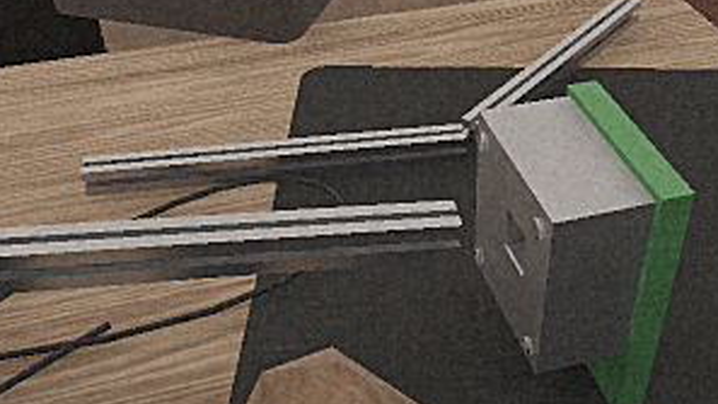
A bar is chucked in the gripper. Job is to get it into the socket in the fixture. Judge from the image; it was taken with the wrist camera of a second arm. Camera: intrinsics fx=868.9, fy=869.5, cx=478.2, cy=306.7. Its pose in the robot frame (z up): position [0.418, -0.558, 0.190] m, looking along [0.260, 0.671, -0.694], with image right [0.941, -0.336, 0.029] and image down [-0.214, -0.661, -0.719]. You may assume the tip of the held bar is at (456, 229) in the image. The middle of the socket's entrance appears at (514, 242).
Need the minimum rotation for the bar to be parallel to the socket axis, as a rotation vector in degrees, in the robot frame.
[0, -4, 6]
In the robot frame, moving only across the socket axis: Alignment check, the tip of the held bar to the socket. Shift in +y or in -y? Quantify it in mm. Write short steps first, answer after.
Move down in the image ≈ 5.8 mm, along [0.00, -0.66, -0.75]
Move away from the camera ≈ 4.0 mm, along [0.00, 0.75, -0.66]
y: 5.8 × -0.66 + 4.0 × 0.75 = -0.8 mm
Answer: -y, 0.8 mm
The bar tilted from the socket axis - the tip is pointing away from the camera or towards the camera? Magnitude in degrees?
towards, 2 deg
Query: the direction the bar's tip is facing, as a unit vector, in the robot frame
[0.99, -0.11, -0.07]
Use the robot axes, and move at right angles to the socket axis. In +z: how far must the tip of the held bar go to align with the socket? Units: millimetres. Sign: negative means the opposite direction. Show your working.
Move down in the image ≈ 5.8 mm, along [0.00, -0.66, -0.75]
Move away from the camera ≈ 4.0 mm, along [0.00, 0.75, -0.66]
z: 5.8 × -0.75 + 4.0 × -0.66 = -7.0 mm
Answer: -7.0
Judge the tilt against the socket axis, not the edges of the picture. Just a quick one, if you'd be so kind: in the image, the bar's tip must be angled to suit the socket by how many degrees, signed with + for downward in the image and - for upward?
-7°
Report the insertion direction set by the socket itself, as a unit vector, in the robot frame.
[1.00, 0.00, 0.00]
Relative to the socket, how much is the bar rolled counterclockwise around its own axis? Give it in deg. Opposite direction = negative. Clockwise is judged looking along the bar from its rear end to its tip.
1
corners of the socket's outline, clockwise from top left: (507, 210), (524, 238), (521, 273), (505, 245)
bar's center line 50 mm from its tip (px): (240, 244)
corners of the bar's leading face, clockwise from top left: (453, 200), (462, 225), (459, 259), (450, 233)
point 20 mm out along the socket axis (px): (437, 258)
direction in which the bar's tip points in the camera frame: [0.97, -0.09, 0.23]
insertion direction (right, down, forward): [0.94, -0.21, 0.26]
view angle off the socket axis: 72 deg
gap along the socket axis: 15.1 mm
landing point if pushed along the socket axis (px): (515, 217)
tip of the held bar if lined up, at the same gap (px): (457, 254)
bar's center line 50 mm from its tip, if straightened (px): (244, 272)
